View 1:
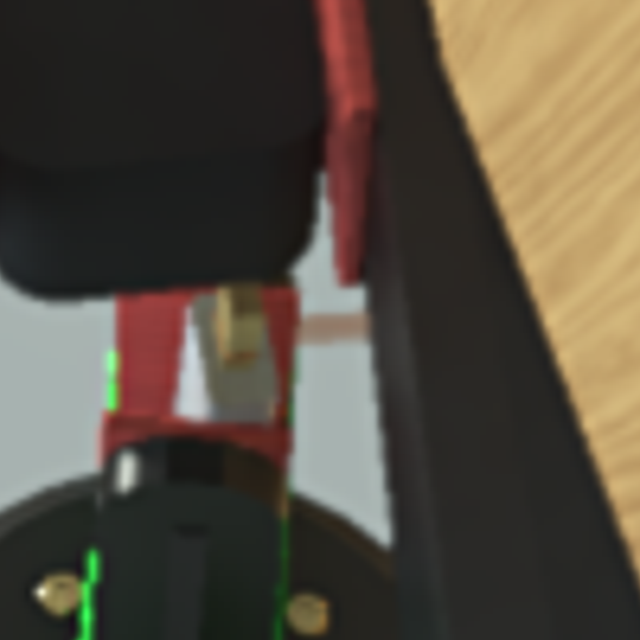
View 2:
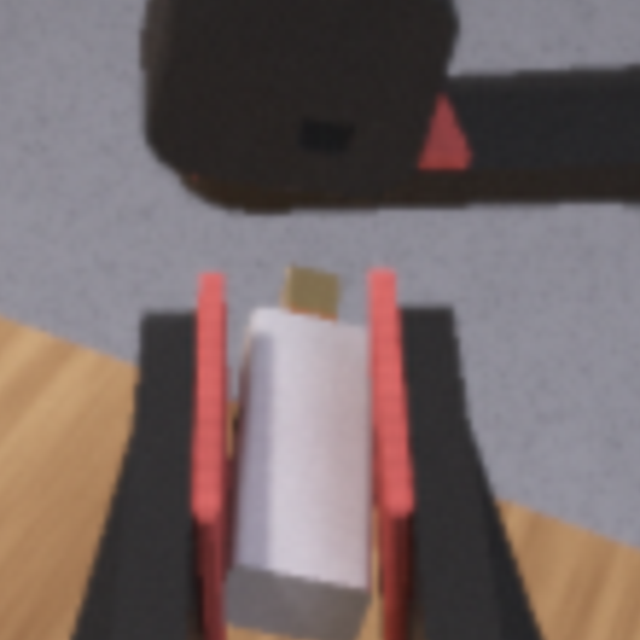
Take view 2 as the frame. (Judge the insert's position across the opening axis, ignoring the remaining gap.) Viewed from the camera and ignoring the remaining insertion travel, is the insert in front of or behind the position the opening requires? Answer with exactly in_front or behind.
behind

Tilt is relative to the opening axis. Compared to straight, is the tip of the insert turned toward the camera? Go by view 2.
No

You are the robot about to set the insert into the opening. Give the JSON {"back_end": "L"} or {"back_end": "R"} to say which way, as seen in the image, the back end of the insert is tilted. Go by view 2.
{"back_end": "L"}

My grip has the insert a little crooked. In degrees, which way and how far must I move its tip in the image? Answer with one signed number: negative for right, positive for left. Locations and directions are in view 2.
6°

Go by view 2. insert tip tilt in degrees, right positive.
6

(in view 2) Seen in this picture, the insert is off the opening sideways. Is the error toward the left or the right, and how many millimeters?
Toward the left, 3.0 mm

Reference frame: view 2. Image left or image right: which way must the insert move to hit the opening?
Image right
